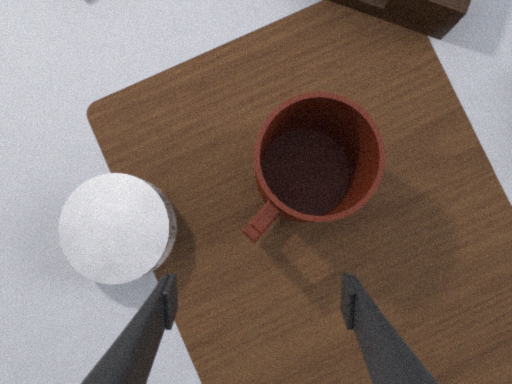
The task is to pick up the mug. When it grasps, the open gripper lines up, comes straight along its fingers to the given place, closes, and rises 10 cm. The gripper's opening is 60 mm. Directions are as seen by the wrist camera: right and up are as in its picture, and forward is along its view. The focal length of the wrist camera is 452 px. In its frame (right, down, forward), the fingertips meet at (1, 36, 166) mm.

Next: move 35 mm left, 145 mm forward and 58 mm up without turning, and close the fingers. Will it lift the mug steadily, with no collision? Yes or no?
No

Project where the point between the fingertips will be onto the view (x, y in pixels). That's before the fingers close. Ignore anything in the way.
(206, 160)
